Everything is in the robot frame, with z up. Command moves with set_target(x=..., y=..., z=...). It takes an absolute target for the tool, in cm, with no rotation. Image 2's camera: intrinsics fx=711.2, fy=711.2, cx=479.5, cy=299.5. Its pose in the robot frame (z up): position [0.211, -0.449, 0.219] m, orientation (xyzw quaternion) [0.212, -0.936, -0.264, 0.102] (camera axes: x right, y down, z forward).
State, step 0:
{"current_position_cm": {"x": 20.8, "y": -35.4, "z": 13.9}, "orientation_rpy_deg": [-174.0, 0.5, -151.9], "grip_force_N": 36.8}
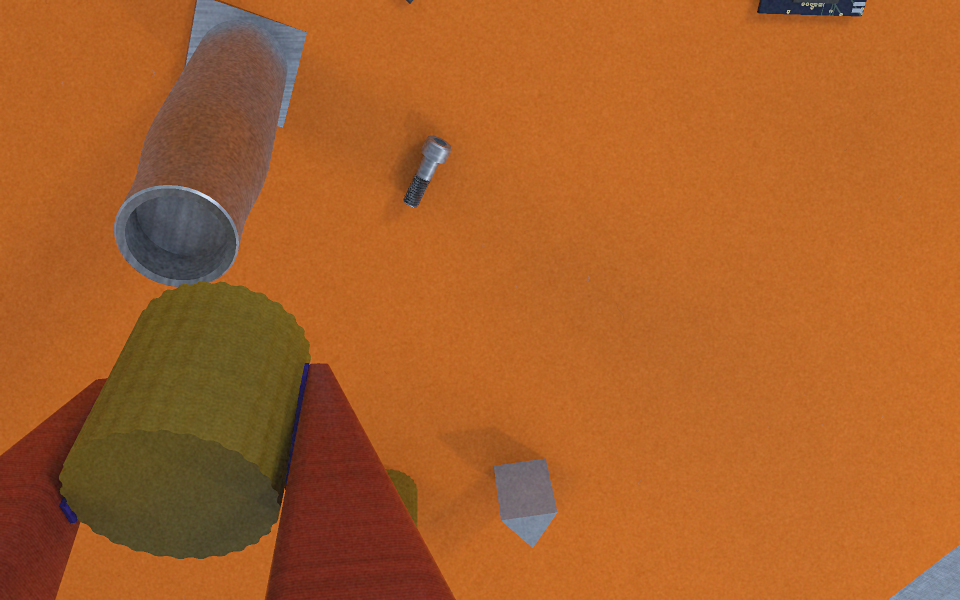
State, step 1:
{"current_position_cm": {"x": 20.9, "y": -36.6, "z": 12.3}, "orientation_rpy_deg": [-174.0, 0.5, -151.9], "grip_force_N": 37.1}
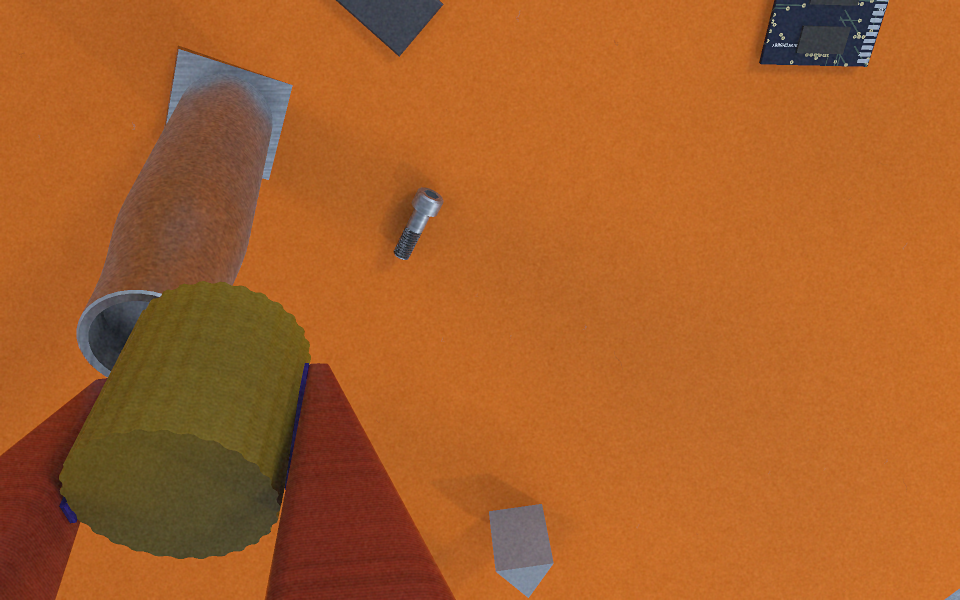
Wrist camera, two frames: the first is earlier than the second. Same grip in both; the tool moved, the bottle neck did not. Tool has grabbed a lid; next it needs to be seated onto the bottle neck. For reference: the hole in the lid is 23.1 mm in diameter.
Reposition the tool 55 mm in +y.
set_target(x=20.9, y=-31.1, z=12.3)

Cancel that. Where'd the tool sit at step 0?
{"x": 20.8, "y": -35.4, "z": 13.9}

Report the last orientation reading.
[-174.0, 0.5, -151.9]

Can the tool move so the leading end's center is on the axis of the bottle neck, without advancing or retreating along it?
set_target(x=22.1, y=-35.9, z=12.4)
